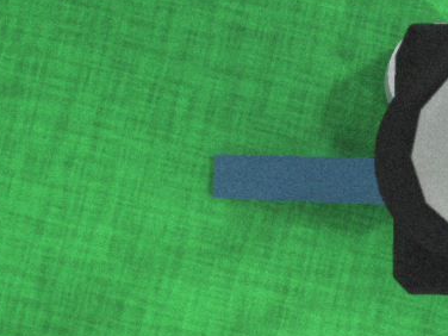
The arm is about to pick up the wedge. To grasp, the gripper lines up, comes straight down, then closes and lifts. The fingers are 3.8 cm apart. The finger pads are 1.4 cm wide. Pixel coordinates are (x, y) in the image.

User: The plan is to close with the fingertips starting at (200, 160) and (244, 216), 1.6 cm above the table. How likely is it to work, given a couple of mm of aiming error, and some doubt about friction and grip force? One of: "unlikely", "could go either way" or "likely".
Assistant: unlikely
